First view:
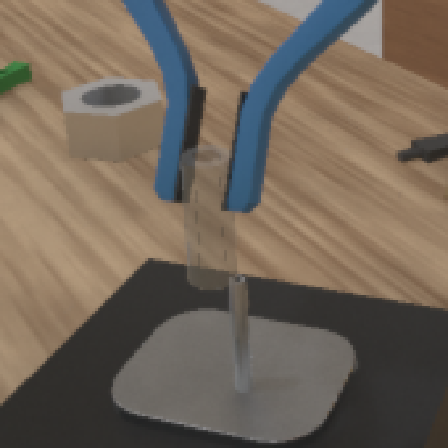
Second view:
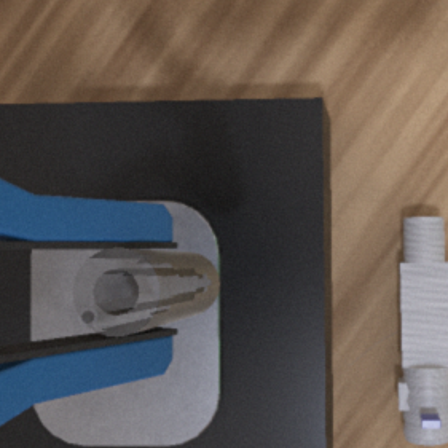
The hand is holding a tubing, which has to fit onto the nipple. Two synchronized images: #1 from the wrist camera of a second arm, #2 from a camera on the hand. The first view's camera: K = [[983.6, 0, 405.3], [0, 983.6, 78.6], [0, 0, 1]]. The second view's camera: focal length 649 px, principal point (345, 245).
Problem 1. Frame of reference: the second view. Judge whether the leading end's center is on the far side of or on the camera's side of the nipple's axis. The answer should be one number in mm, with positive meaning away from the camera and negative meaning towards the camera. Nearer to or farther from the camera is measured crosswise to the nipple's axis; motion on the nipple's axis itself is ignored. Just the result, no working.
-22.4
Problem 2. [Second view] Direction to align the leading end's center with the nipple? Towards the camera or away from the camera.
Away
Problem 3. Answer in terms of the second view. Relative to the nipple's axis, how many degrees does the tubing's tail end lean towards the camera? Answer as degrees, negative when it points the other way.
0.3
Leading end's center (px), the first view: (213, 277)
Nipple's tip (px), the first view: (237, 279)
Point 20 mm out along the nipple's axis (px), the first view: (231, 198)
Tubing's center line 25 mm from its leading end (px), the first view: (206, 161)
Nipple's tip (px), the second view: (88, 316)
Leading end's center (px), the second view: (188, 284)
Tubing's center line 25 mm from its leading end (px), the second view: (120, 291)
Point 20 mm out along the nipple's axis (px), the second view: (23, 331)
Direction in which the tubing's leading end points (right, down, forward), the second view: [0.05, 0.03, 1.00]
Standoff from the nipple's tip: 15.0 mm
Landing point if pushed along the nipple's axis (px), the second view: (214, 279)
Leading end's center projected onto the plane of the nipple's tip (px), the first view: (218, 342)
